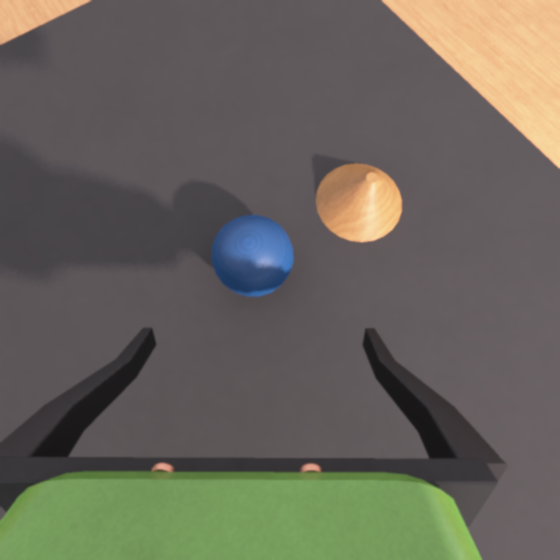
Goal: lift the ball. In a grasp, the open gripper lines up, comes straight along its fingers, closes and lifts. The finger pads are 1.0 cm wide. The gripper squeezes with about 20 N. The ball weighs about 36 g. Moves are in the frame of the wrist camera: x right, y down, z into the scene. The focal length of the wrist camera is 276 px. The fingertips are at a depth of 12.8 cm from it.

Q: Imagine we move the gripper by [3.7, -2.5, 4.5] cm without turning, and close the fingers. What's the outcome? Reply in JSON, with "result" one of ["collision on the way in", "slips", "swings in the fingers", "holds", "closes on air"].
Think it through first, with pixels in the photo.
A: Open fingertips: [246, 282] and [400, 282]
Their height above the table: 1.4 cm
Way in: a finger hits the ball at [240, 289].
Answer: {"result": "collision on the way in"}
